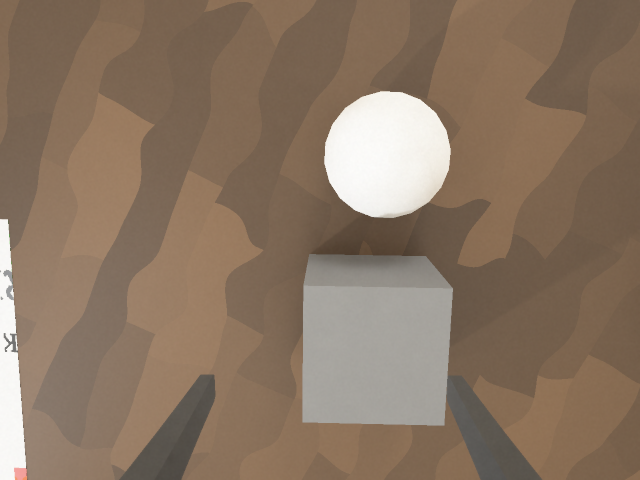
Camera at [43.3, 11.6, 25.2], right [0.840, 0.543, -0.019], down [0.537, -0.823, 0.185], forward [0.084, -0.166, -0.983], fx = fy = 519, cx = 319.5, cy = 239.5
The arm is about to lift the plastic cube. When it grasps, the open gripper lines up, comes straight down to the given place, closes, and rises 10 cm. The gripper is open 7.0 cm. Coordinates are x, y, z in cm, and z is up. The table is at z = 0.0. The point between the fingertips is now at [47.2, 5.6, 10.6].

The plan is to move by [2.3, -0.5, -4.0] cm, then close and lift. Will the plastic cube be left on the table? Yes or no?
Yes

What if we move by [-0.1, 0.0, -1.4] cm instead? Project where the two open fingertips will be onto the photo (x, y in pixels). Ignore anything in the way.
[221, 364] and [435, 365]

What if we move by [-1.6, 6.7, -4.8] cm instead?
[299, 163] and [489, 162]

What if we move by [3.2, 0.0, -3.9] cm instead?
[308, 380] and [492, 381]

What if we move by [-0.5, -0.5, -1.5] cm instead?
[203, 368] and [414, 369]

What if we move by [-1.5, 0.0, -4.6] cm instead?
[208, 311] and [389, 311]

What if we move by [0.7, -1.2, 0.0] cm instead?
[214, 428] and [442, 429]

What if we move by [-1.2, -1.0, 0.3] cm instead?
[159, 396] and [395, 397]
